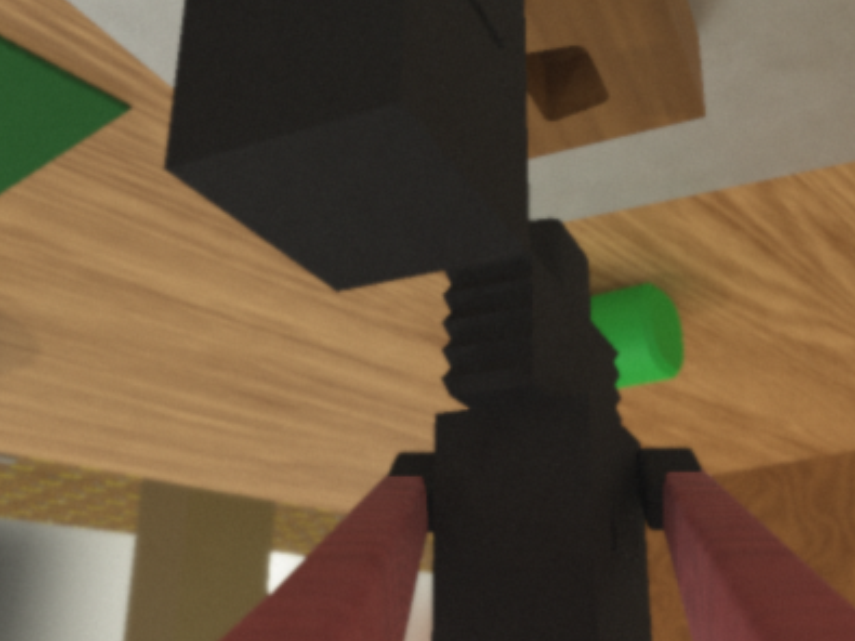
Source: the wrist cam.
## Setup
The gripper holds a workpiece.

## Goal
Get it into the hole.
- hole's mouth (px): (562, 82)
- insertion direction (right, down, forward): [0.00, -0.95, 0.31]
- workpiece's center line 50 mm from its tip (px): (546, 583)
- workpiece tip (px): (539, 245)
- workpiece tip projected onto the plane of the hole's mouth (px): (535, 82)
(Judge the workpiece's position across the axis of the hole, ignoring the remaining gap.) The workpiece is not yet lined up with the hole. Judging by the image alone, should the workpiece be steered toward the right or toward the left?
Toward the right
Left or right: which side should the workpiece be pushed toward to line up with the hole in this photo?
right
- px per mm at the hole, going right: 6.3
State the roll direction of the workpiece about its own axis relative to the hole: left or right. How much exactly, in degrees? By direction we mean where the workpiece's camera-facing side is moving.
0°
